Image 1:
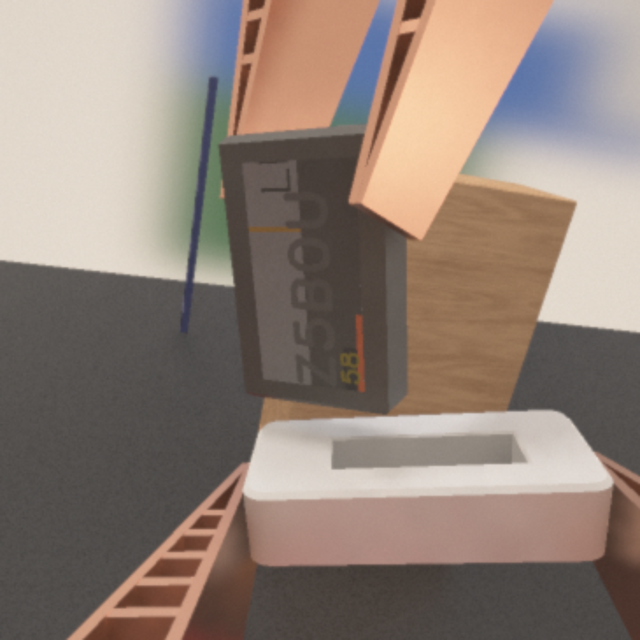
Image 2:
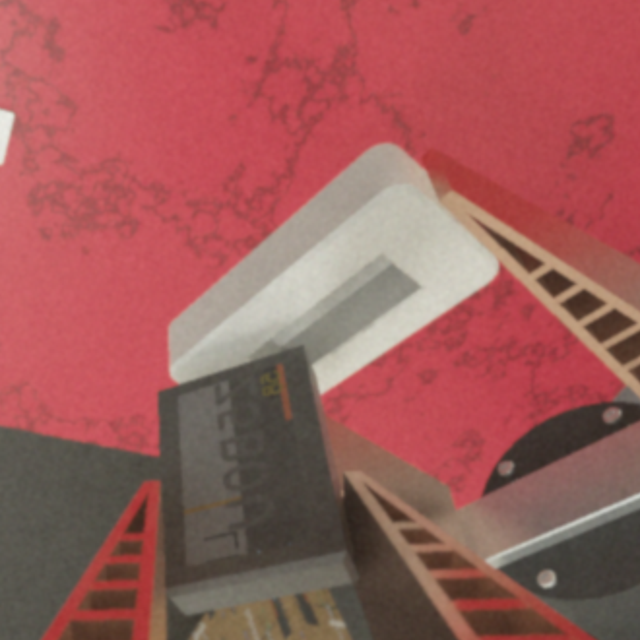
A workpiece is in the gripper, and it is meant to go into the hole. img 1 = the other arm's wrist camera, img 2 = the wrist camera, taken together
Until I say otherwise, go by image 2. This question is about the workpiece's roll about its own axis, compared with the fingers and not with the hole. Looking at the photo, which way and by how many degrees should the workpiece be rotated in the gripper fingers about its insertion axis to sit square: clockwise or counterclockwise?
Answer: clockwise, 19°
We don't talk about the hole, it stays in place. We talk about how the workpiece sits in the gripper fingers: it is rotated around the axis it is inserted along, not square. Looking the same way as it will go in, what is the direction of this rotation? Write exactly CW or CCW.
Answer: CCW
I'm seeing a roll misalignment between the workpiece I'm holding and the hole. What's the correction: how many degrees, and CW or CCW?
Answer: 26° CCW
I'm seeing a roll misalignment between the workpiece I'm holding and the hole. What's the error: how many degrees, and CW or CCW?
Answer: 26° CW
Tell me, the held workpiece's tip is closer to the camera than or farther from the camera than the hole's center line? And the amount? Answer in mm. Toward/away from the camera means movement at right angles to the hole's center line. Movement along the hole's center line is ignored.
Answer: Farther, 3.1 mm
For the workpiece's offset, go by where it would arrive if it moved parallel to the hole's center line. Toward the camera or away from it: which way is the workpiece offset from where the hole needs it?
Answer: Away
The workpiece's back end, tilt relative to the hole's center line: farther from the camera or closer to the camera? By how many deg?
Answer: 0°
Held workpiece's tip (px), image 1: (324, 398)
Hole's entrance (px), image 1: (424, 449)
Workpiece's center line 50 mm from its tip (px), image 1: (309, 153)
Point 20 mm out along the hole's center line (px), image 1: (424, 356)
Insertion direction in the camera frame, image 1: [0.09, 0.91, 0.40]
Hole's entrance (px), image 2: (330, 325)
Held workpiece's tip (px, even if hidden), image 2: (234, 378)
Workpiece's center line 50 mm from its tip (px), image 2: (257, 569)
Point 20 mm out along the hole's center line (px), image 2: (346, 390)
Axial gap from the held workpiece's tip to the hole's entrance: 7.8 mm
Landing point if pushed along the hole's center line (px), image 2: (231, 355)
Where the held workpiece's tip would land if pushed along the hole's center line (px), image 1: (326, 431)
